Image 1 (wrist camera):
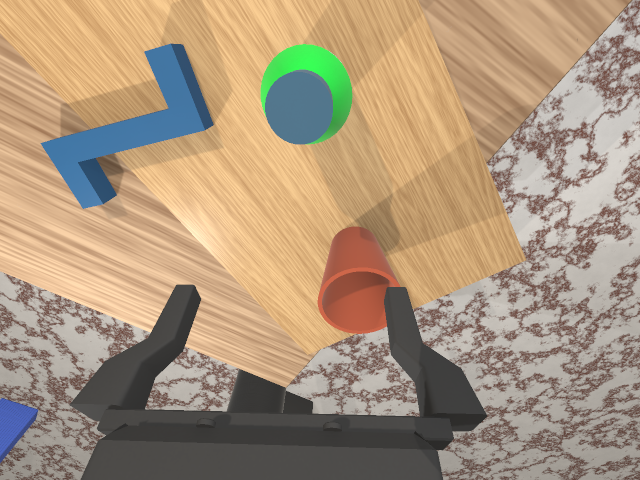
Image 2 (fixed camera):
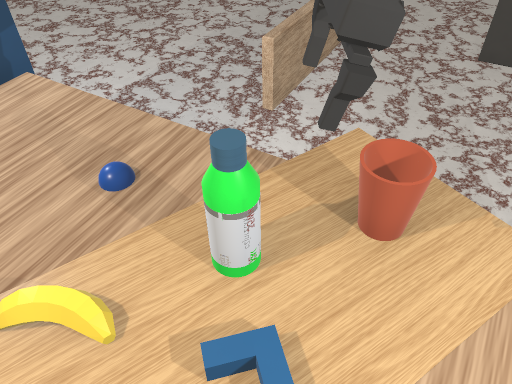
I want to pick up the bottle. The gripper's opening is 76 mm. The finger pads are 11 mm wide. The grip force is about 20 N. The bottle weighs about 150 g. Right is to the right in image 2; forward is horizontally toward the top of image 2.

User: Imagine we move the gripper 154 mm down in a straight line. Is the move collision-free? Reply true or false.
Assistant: false
